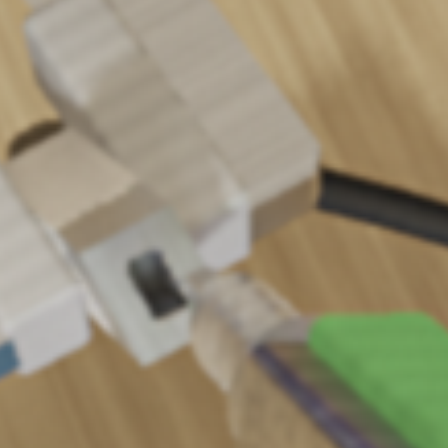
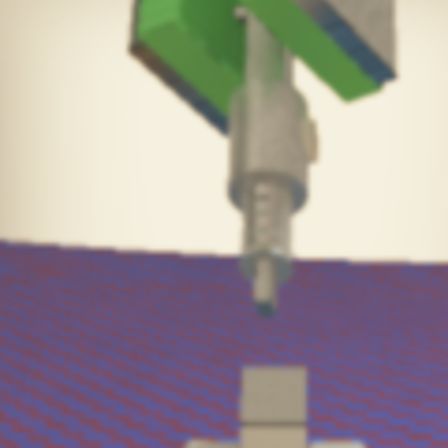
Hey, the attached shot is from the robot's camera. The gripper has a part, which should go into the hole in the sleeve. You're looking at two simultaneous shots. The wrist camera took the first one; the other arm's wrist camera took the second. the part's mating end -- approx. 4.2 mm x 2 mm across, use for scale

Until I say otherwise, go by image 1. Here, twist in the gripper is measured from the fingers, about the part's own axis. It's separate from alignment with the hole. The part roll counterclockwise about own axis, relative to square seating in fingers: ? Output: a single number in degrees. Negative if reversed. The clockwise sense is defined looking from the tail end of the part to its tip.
24
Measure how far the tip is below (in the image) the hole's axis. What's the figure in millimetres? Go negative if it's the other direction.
-1.6
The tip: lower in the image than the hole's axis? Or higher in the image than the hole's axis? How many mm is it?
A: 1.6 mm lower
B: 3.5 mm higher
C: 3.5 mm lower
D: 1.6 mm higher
D
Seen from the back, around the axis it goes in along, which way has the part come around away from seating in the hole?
Clockwise
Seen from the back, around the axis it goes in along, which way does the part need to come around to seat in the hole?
Counterclockwise
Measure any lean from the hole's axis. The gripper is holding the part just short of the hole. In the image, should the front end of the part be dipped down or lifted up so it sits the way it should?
down
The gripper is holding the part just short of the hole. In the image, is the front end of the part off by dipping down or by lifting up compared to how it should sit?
up
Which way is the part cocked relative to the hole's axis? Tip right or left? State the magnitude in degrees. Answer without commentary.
Left, 5 degrees
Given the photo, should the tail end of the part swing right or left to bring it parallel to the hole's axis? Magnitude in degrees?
Left, 5 degrees
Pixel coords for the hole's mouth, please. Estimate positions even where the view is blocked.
[157, 285]
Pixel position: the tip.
[205, 296]
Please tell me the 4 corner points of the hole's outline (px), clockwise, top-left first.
[123, 265], [157, 247], [190, 305], [157, 324]
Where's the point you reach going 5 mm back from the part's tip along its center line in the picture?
[238, 329]
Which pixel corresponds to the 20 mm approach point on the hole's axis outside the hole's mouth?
[265, 382]
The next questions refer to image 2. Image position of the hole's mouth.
[275, 379]
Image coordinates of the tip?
[265, 308]
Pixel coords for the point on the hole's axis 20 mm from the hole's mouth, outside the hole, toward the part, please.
[278, 213]
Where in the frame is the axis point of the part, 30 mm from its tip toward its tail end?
[270, 90]
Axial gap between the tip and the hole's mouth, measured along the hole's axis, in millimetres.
7.9 mm
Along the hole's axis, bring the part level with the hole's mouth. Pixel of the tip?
[264, 376]
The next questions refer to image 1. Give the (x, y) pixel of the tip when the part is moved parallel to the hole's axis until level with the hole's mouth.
[164, 262]
